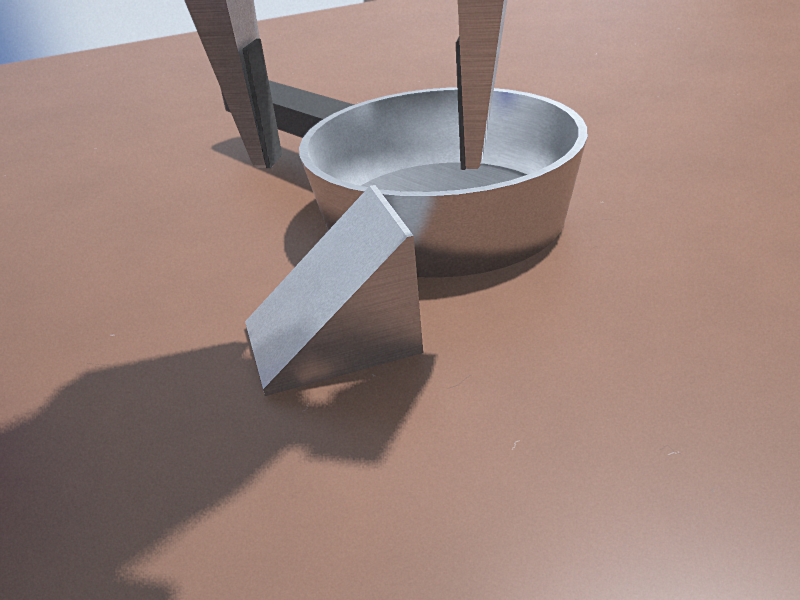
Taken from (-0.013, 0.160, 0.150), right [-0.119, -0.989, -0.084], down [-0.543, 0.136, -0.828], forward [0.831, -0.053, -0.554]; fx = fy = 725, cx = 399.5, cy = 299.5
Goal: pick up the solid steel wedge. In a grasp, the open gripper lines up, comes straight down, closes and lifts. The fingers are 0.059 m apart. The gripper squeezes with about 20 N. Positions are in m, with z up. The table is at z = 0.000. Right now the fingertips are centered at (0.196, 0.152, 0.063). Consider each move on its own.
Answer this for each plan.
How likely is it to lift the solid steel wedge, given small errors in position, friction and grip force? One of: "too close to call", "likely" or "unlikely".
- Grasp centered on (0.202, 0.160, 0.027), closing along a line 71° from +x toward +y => unlikely
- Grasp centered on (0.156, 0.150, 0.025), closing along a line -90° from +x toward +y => unlikely
